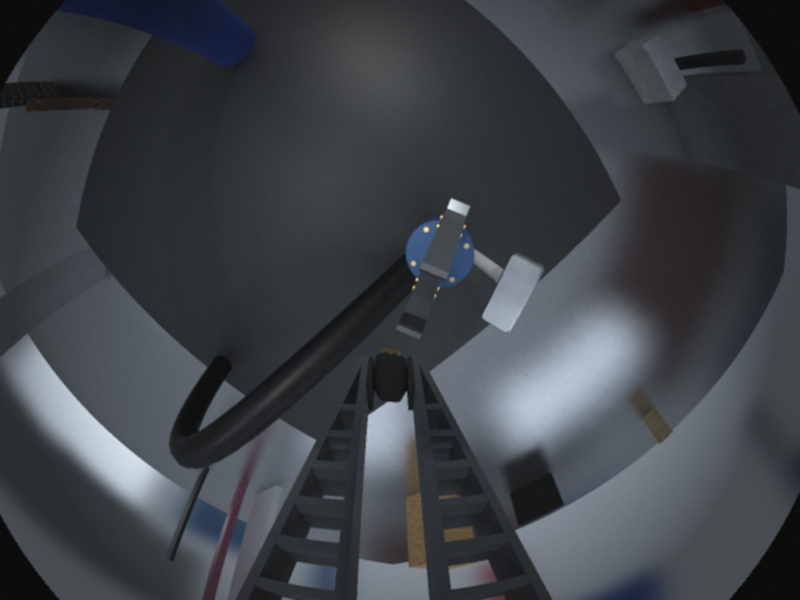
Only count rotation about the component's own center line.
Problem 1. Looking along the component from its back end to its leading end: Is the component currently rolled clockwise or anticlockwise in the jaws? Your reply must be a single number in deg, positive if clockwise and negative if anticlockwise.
10

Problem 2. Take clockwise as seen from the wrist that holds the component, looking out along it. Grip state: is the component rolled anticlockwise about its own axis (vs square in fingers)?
no
